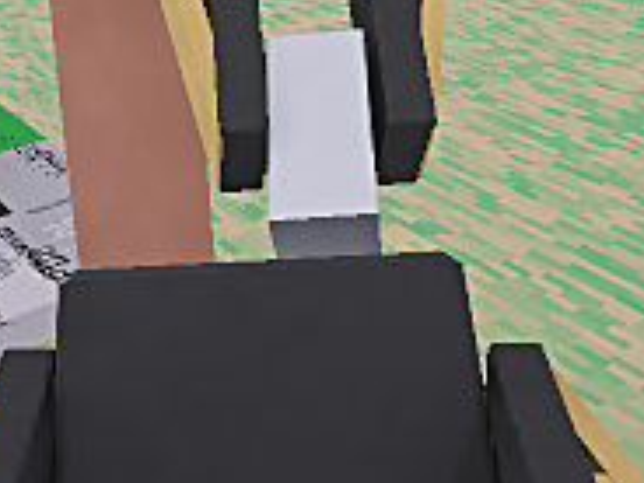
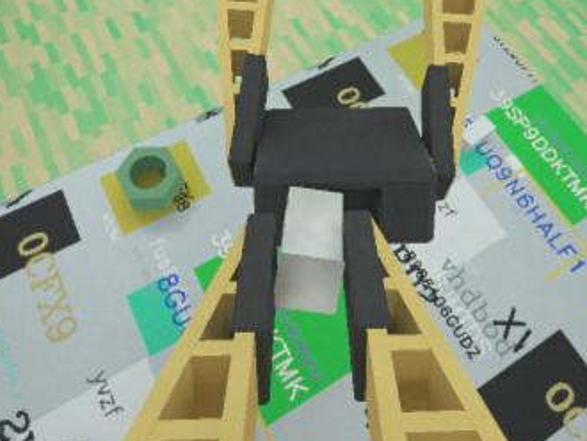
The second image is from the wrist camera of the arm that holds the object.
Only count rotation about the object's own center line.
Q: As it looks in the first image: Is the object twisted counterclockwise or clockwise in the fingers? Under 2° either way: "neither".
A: Counterclockwise
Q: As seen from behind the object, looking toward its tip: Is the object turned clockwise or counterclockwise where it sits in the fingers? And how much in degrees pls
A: Clockwise, 9°
